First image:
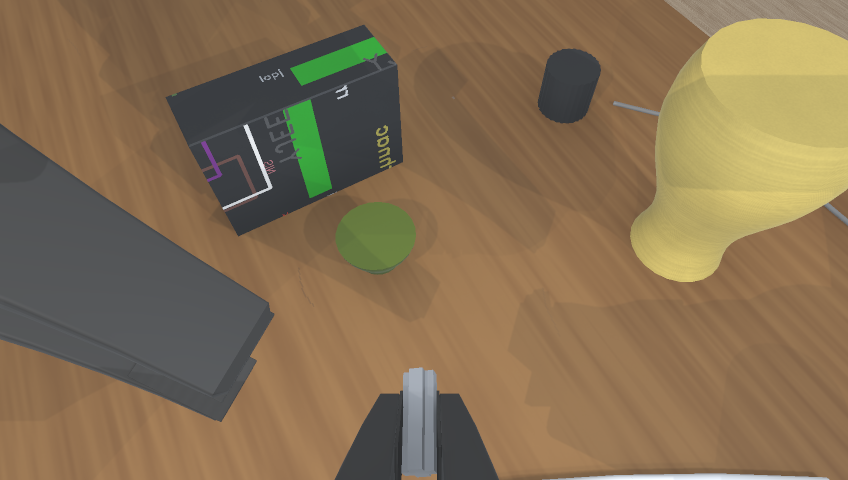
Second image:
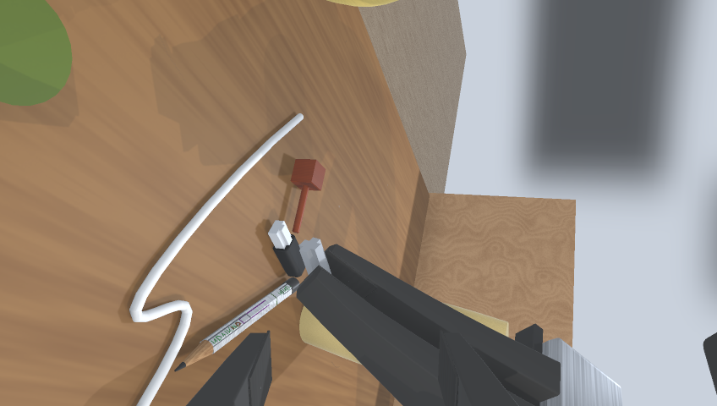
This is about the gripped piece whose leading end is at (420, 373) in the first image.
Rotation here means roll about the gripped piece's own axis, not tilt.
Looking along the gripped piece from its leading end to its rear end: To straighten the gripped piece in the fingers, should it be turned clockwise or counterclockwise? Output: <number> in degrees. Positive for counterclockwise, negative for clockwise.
15
